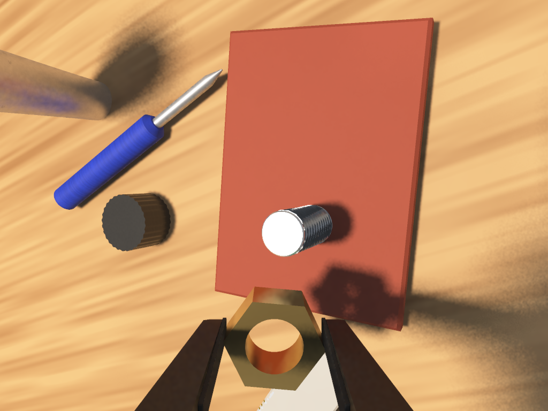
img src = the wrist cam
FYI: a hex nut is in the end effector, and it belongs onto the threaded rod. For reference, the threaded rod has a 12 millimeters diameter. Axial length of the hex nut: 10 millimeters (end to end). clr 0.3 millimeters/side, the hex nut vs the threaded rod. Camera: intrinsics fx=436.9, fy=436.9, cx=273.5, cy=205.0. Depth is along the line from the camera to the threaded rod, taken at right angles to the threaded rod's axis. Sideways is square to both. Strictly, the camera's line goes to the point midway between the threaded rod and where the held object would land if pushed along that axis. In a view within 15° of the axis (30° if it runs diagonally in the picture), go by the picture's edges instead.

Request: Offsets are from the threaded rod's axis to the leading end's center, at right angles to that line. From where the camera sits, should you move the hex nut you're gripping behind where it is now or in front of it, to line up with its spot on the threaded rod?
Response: In front

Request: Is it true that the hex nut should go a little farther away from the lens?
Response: No

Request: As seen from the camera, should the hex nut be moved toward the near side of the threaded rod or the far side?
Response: near

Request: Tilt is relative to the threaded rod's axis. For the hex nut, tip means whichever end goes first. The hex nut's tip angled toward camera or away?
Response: away

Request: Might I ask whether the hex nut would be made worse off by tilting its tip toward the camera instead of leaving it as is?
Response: No

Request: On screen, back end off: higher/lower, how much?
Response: Lower, 16°

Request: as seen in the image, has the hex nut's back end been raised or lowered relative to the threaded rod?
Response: it's been lowered.

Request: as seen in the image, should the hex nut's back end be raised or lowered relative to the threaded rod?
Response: it should be raised.

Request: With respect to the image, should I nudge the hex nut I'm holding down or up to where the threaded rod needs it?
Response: up

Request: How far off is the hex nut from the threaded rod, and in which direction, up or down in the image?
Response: 18.9 mm down
